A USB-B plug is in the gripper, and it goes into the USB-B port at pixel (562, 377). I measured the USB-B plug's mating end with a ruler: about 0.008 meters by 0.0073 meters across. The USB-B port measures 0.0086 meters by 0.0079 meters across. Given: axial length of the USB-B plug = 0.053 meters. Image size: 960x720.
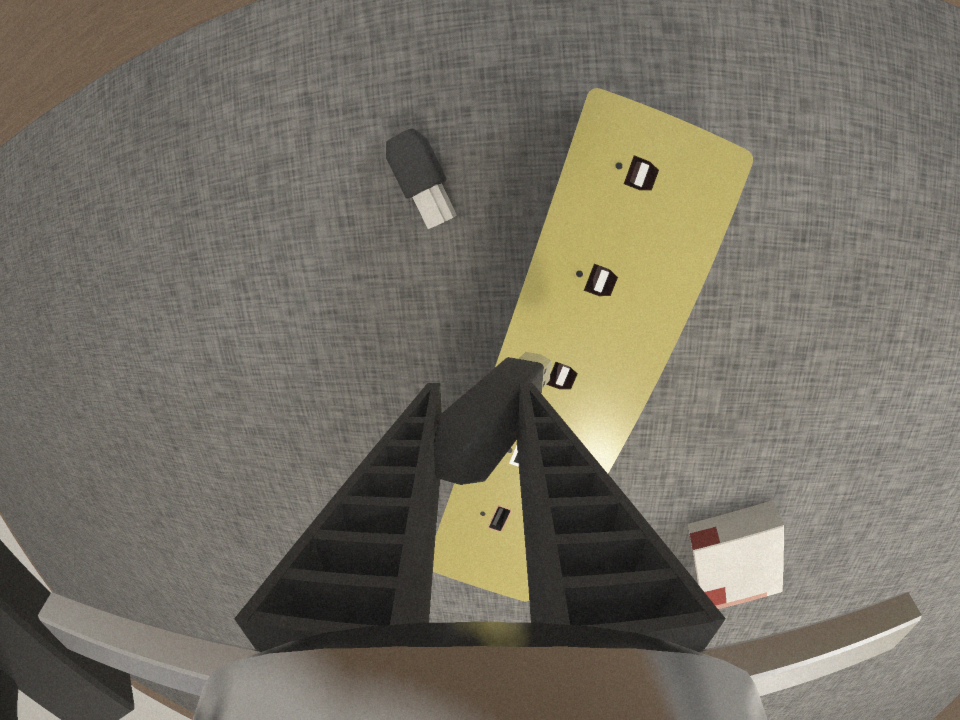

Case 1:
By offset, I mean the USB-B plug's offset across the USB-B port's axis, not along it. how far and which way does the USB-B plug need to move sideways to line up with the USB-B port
7.5 mm right
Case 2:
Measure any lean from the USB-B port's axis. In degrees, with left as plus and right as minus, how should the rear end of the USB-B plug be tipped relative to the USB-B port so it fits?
-13°
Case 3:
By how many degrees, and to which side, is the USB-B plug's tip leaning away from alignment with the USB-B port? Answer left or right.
13 degrees, right
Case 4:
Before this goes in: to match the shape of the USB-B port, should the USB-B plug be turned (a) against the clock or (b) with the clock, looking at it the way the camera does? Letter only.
b
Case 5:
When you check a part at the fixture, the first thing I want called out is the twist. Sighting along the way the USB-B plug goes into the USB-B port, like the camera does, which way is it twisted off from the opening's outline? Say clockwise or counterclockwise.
counterclockwise
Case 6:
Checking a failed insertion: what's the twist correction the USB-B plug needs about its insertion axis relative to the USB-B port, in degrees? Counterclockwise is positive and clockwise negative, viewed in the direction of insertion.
-16°
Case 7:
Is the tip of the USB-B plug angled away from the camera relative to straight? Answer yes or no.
yes
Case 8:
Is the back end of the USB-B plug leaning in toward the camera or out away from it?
toward
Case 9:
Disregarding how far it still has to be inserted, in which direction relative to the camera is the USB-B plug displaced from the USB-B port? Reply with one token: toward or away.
toward
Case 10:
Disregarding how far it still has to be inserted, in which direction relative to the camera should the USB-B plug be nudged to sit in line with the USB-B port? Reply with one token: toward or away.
away
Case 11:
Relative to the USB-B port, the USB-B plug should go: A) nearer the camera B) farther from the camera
B
